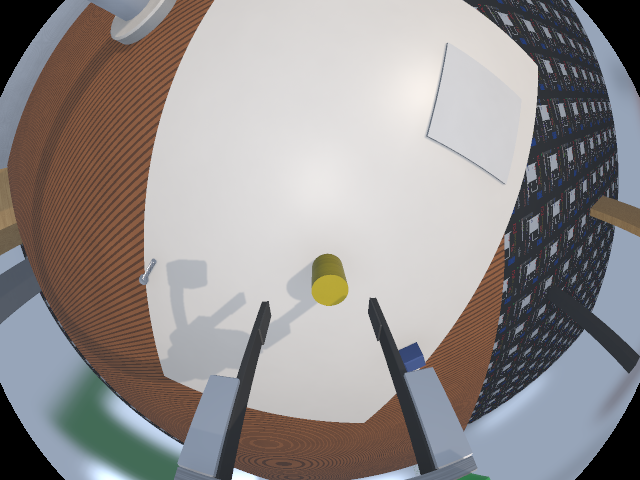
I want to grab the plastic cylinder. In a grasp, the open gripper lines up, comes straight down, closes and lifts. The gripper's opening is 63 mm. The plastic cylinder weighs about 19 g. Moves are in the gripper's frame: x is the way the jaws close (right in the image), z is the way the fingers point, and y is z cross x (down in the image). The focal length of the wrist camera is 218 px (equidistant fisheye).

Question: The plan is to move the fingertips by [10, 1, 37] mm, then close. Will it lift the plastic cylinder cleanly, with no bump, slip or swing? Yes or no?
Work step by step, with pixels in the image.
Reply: Open fingertips: [290, 281] and [370, 278]
Their height above the table: 23 mm
Way in: clear.
The fingers overlap it by 15 mm from their tips.
Width at the pads: 26 mm
Once gripped, the pads press on it head-on.
Weight: about 19 g
Center of mass: [328, 278], 0 mm horizontally from the middle of where it's gripped
The pads can hold that.
Answer: Yes
